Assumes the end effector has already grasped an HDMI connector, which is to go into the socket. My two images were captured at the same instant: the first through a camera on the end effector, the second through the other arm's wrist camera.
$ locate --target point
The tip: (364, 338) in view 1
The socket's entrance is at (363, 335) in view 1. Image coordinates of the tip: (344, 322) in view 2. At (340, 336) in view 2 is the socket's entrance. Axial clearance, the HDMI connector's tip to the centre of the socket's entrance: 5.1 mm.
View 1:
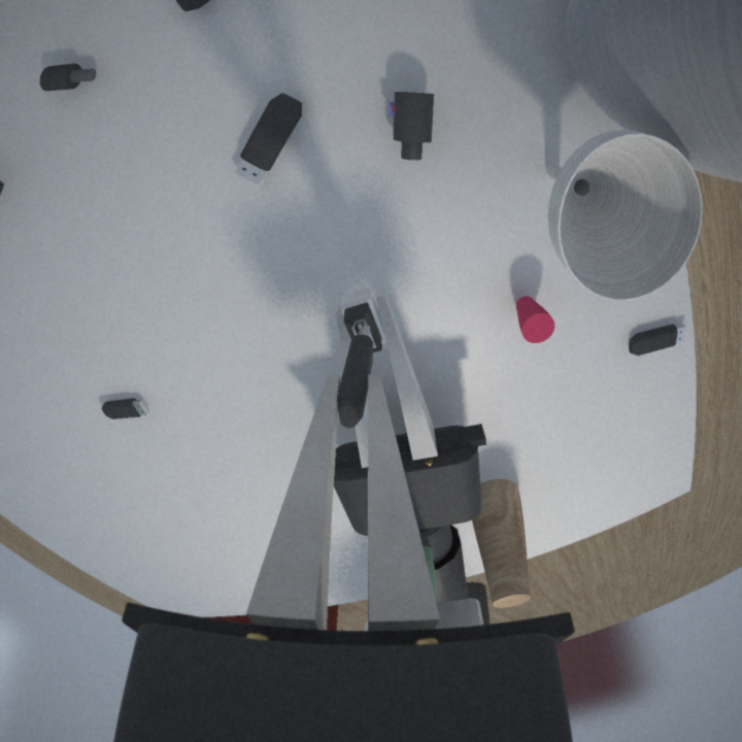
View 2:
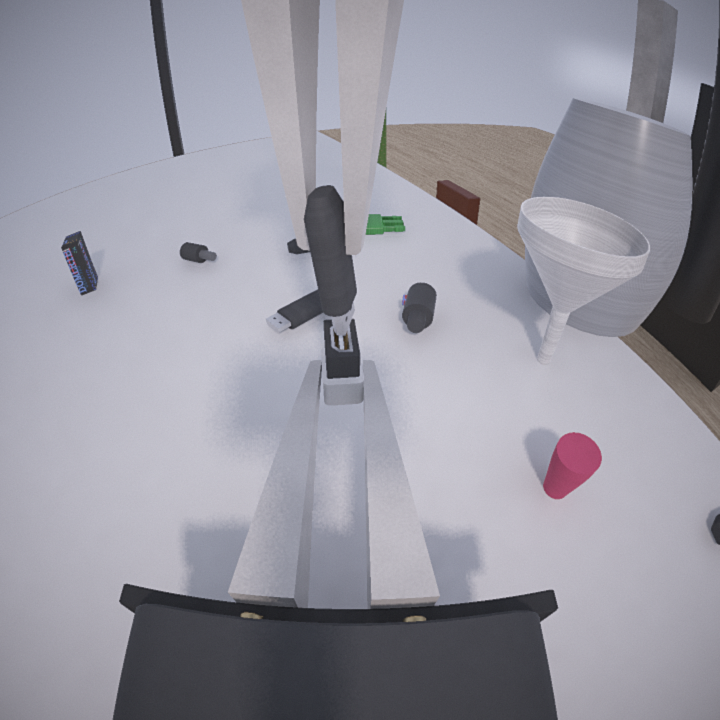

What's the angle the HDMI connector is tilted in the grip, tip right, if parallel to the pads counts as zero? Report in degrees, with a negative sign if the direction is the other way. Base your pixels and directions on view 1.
7
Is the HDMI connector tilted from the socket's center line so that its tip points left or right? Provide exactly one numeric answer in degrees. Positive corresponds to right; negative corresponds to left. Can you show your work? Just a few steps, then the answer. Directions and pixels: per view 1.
Tip at (364, 338)
30 mm back along its center line: (355, 383)
If it were straight, that would be at (364, 381)
The difference has a component of 9.4 px left
At about 2.61 px/mm, that's 9.4 / 2.61 = 3.6 mm
Its tail end leans asin(3.6 / 30) = 7° that way, so its tip points right
Answer: 7
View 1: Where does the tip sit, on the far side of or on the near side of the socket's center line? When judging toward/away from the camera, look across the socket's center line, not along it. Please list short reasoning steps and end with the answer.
View 1: tip at (364, 338), socket at (363, 335)
View 2: tip at (344, 322), socket at (340, 336)
Let g be the gap along the axis, d the offset away from view 1's camera, and s the offset to the right in view 1
s ≈ 0.8 mm
In view 1 it looks 1.3 mm out along the axis: 0.54 g + 0.84 d = 1.3
In view 2 it looks 4.8 mm out along the axis: 0.78 g - 0.6 d - 0.18 s = 4.8
Solving: g = 5.0 mm, d = -1.7 mm
Answer: Near side
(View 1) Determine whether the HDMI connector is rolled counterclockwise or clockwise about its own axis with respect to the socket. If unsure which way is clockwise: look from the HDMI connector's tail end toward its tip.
Clockwise
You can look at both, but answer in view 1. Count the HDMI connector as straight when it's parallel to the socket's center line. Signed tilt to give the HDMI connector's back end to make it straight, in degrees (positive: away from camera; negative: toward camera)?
-3°
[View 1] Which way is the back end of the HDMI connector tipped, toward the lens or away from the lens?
Away from the lens
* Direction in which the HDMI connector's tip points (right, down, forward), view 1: [0.13, -0.64, 0.76]
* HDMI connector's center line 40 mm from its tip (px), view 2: (325, 216)
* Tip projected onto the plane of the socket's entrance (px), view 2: (344, 334)
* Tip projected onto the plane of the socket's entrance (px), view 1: (365, 332)
